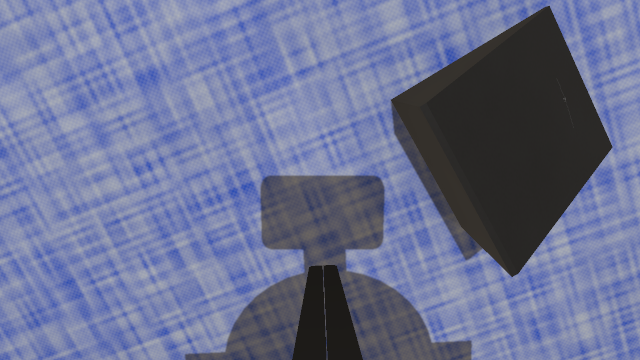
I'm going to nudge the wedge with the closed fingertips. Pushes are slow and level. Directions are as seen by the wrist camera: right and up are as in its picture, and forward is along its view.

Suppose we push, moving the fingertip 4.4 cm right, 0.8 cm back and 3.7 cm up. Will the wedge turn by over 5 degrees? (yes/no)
yes

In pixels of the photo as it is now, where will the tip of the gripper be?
[477, 146]

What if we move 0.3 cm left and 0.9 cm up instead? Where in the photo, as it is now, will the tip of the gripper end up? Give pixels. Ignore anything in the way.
[311, 241]

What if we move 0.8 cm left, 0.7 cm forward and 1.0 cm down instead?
[299, 298]

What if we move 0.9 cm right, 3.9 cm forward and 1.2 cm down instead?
[344, 279]

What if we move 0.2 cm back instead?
[323, 272]

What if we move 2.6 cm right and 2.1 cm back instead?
[427, 288]

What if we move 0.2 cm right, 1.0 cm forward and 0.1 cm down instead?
[329, 266]
